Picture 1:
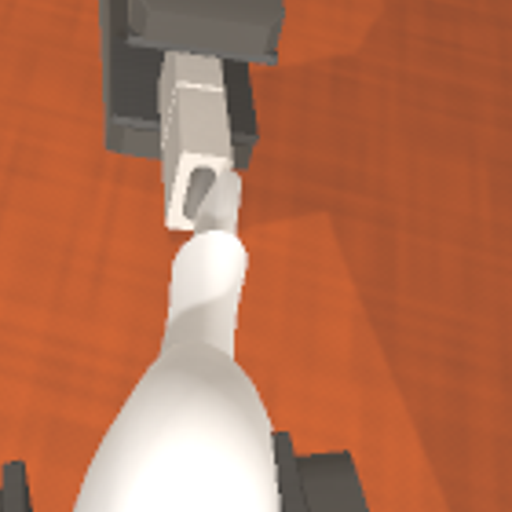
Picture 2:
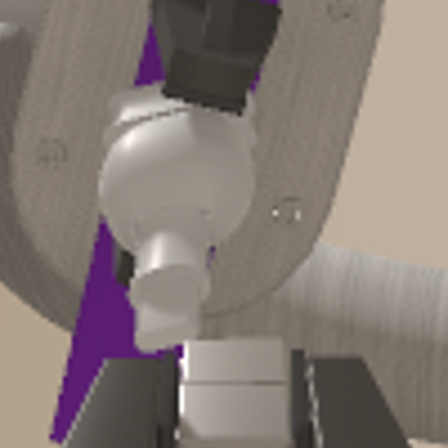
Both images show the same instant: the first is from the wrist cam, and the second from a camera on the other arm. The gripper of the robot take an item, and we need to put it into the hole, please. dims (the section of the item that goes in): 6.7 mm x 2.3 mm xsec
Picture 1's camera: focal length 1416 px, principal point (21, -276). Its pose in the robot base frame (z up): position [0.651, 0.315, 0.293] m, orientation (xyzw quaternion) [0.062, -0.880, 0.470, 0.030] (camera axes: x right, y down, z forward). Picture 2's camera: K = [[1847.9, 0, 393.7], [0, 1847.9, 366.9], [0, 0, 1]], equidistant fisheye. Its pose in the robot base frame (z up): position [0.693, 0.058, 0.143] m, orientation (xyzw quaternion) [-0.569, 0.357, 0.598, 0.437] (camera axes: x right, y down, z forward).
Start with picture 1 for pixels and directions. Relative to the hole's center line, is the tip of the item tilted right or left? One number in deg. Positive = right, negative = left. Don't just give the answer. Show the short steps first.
Tip at (219, 195)
30 mm back along its center line: (181, 454)
If it were straight, that would be at (248, 468)
The difference has a component of 64.8 px left
At about 13.33 px/mm, that's 64.8 / 13.33 = 4.9 mm
Its tail end leans asin(4.9 / 30) = 9° that way, so its tip points right
So: 9

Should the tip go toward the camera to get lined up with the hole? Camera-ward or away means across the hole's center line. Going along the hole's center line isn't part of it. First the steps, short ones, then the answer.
Picture 1: tip at (219, 195), hole at (199, 193)
Picture 2: tip at (166, 338), hole at (234, 365)
Let g be the gap along the axis, d the offset away from picture 1's camera, and s the offset to the right in picture 1
s ≈ 2.0 mm
In picture 1 it looks 0.3 mm out along the axis: 0.65 g + 0.76 d - 0.01 s = 0.3
In picture 2 it looks -6.8 mm across the axis (right is positive): 0.97 d - 0.25 s = -6.8
Solving: g = 8.1 mm, d = -6.5 mm
So: no

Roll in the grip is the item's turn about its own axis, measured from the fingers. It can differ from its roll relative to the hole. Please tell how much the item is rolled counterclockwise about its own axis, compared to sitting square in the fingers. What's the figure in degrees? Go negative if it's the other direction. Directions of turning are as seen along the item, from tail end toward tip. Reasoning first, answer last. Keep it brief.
Across its tip, its midline runs from (208, 190) to (230, 201)
Square in the fingers, that would run from (207, 195) to (231, 196)
So it's rolled about 30° clockwise
So: -30

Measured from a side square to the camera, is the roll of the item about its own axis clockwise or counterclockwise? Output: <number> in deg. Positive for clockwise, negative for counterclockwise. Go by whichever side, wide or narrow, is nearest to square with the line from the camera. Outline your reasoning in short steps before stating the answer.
Across its tip, its midline runs from (208, 190) to (230, 201)
Square to the camera, that would run from (207, 193) to (231, 198)
So it's rolled about 19° clockwise
So: 19

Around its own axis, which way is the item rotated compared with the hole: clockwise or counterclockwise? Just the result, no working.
clockwise
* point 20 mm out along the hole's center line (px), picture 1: (212, 347)
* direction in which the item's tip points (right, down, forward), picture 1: [0.22, -0.35, 0.91]
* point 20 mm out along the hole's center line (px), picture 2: (233, 295)
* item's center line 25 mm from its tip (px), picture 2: (174, 225)
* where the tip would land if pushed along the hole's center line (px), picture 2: (164, 368)
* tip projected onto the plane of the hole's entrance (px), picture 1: (213, 140)
